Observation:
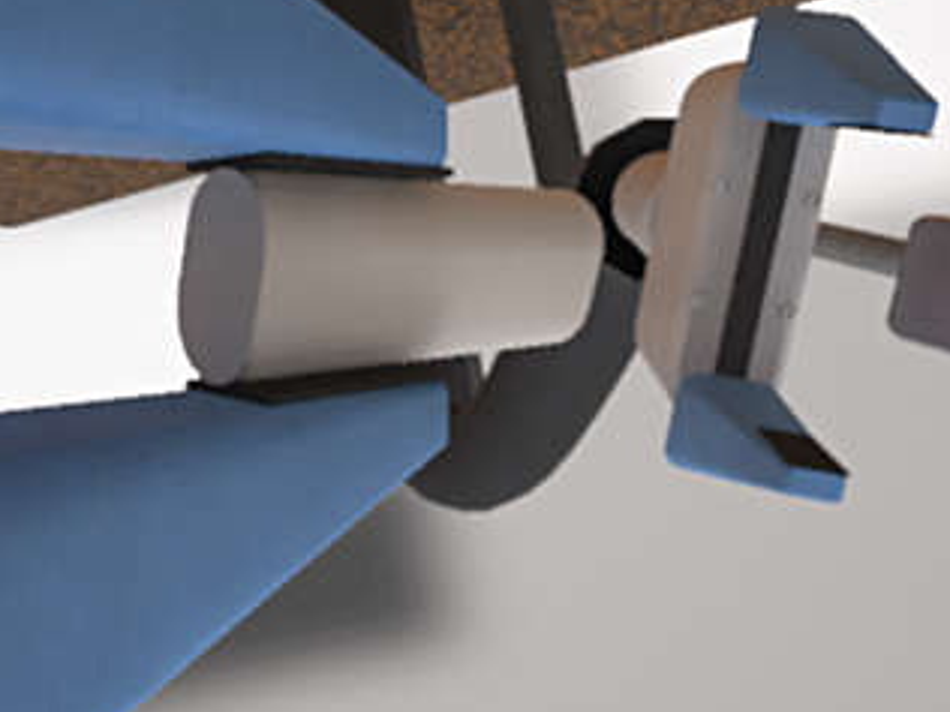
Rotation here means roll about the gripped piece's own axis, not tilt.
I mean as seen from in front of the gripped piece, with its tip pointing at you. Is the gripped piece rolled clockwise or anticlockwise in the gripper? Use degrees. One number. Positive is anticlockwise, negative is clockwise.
16
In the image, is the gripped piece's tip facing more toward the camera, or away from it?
away
